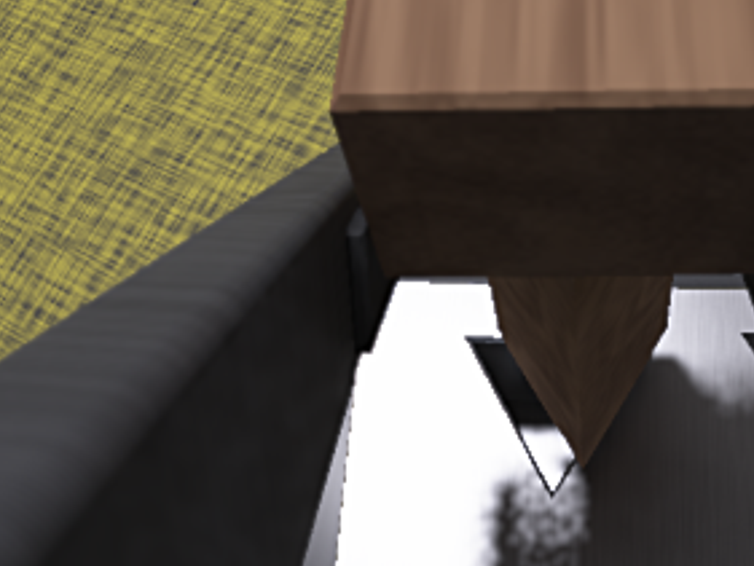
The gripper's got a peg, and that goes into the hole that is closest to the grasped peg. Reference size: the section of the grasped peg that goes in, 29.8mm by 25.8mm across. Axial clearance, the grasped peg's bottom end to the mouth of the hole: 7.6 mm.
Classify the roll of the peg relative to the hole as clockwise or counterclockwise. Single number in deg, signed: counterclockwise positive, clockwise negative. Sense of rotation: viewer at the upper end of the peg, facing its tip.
2
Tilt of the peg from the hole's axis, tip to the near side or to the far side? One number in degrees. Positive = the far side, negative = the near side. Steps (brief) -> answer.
Tip at (582, 374)
50 mm back along its center line: (576, 227)
If it were straight, that would be at (578, 241)
The difference has a component of 14.1 px to the far side
At about 6.68 px/mm, that's 14.1 / 6.68 = 2.1 mm
Its upper end leans asin(2.1 / 50) = 2° that way, so its tip points to the near side
Answer: -2
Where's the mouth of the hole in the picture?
(556, 390)
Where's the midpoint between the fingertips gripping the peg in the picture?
(571, 182)
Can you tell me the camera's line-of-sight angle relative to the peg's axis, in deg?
23
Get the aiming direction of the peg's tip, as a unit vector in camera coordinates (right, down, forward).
[0.02, 0.59, 0.81]
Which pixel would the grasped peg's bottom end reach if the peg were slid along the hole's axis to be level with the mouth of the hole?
(582, 389)
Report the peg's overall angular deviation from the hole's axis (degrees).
2
